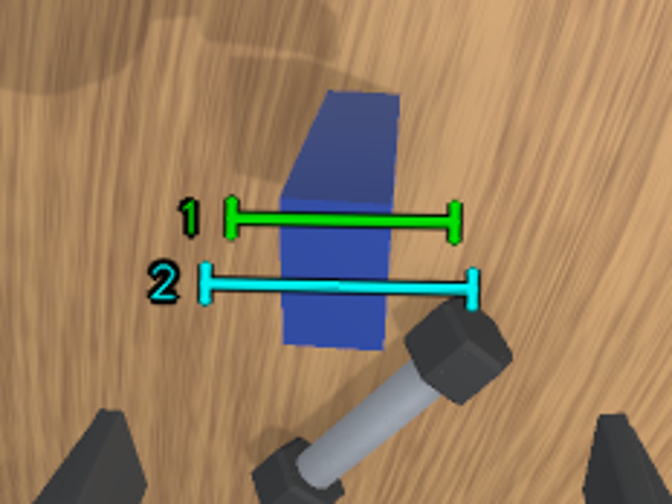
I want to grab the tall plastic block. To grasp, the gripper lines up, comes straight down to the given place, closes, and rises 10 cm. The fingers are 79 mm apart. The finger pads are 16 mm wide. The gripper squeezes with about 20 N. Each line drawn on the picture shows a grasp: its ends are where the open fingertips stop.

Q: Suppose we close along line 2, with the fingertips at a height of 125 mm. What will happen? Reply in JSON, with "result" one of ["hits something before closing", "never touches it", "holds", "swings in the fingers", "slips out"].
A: {"result": "never touches it"}
